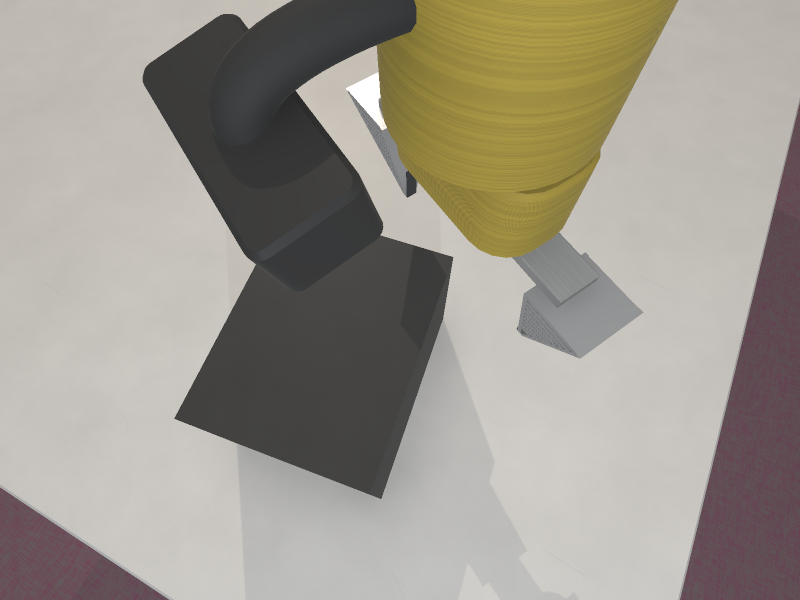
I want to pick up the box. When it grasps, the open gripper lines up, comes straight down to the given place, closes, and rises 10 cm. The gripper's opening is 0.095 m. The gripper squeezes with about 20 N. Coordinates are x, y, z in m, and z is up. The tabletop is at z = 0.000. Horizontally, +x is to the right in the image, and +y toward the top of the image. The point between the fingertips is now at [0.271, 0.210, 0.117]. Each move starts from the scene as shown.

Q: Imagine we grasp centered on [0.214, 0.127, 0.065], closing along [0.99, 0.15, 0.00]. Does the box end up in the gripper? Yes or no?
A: No

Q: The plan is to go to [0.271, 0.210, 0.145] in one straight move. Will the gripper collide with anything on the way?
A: No.

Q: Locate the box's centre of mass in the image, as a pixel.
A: [335, 358]

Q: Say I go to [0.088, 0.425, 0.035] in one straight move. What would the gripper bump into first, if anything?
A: The box

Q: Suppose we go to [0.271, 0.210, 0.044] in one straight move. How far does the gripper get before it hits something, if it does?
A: All the way
